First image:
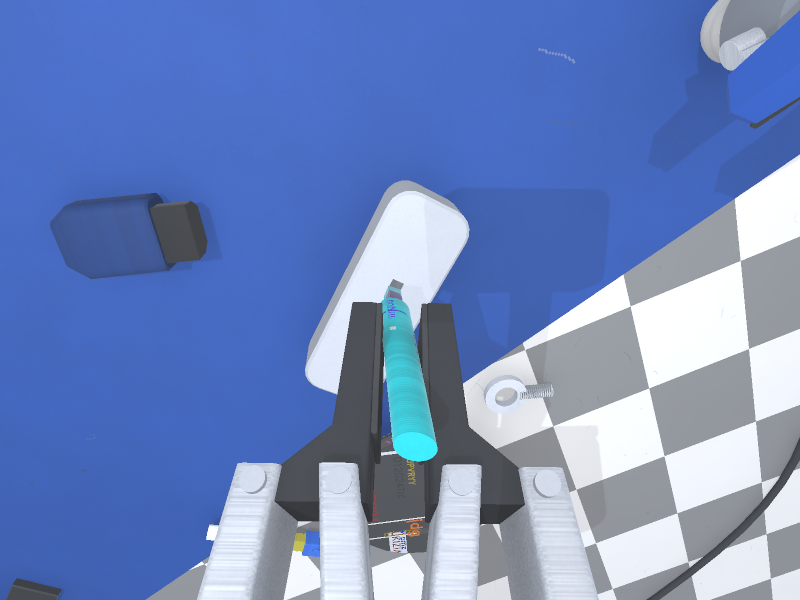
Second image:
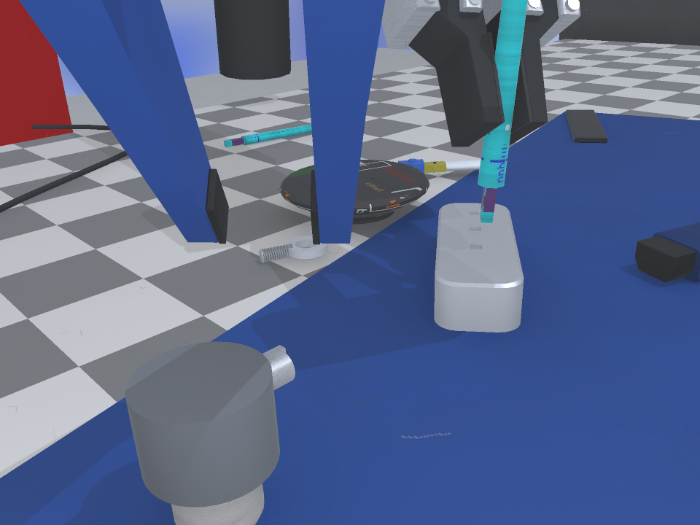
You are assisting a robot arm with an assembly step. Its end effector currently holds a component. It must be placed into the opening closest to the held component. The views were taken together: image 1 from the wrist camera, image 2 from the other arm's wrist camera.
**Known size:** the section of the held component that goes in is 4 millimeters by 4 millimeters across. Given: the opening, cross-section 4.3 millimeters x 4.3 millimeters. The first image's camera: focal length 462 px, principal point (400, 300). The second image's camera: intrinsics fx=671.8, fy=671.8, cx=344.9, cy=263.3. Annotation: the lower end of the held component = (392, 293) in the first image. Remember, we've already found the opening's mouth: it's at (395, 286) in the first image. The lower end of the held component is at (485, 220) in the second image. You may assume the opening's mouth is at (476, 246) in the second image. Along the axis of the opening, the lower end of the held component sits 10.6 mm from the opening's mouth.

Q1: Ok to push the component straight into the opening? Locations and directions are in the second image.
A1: No. Tilt the component's back end 4° left and 4° away from the camera, pivoting on its tip. Twist it 5° clockwise, as seen from its back end. Shift the component 3.1 mm left and 1.1 mm away from the camera. Then guide it straight in.
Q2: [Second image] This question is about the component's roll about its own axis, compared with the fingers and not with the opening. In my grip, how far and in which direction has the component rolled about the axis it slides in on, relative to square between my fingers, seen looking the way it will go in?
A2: 22° clockwise
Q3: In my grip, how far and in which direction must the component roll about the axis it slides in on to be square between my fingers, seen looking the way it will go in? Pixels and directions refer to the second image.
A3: 22° counterclockwise
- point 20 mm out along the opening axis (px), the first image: (401, 313)
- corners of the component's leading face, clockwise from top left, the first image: (388, 285), (400, 289), (395, 301), (383, 296)
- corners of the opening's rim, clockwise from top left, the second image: (470, 244), (481, 244), (482, 249), (470, 248)
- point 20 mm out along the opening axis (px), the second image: (478, 194)
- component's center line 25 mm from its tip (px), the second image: (494, 153)
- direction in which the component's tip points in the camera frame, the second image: [-0.02, 0.88, 0.48]
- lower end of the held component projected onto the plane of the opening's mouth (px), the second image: (484, 248)
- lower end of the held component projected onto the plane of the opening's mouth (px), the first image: (389, 280)
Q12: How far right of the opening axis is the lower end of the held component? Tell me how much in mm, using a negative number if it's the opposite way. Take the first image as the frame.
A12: -1.6
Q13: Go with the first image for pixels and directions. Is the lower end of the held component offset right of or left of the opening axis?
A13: left
